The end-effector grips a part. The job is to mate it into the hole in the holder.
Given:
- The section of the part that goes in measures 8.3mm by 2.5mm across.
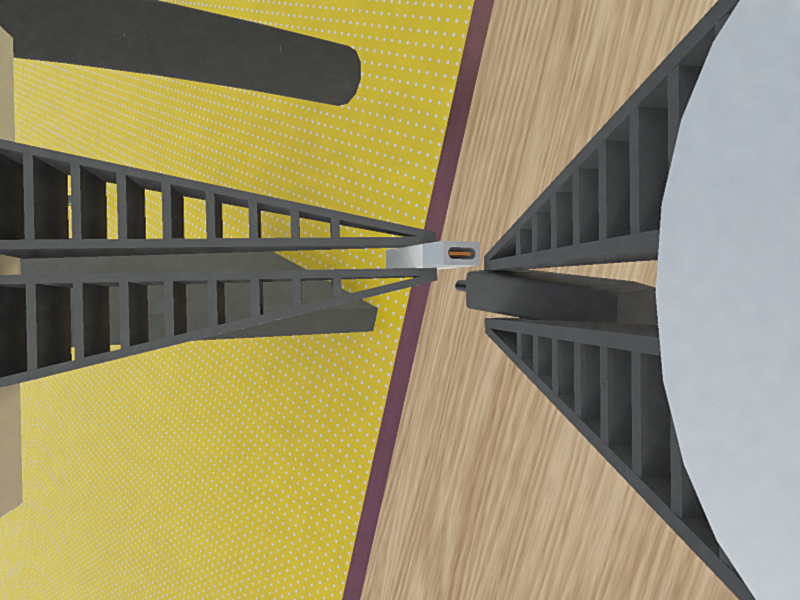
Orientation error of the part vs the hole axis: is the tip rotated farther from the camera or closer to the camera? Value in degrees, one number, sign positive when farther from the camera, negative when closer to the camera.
1

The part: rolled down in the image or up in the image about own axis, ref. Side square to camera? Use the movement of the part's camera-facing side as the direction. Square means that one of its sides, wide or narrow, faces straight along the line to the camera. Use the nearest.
down

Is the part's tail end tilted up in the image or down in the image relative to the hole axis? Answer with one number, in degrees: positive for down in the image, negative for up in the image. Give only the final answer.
8

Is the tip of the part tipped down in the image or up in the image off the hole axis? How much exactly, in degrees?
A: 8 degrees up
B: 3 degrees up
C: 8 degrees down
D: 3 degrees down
A

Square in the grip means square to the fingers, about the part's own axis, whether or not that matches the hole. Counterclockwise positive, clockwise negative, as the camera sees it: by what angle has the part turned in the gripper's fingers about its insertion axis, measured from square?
4°

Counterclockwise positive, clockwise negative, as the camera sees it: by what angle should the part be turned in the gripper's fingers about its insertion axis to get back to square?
-4°

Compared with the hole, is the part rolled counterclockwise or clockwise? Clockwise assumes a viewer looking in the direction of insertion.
counterclockwise

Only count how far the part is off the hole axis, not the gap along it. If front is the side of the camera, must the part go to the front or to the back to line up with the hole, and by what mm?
To the back, 5 mm.

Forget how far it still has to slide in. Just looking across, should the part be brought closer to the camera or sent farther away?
farther away

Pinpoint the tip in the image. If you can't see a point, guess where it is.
[468, 284]

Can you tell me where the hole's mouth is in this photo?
[462, 253]

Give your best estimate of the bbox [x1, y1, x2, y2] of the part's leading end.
[454, 278, 481, 290]

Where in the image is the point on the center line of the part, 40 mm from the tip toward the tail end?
[609, 305]

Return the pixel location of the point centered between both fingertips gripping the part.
[496, 294]

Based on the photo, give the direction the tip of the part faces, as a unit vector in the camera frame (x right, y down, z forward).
[-0.58, -0.11, 0.80]

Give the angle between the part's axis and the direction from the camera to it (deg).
41 degrees

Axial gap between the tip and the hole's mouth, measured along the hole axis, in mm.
7 mm

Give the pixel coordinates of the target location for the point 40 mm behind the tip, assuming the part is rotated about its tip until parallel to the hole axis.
[611, 273]

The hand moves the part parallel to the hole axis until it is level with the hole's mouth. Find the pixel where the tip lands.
[448, 286]
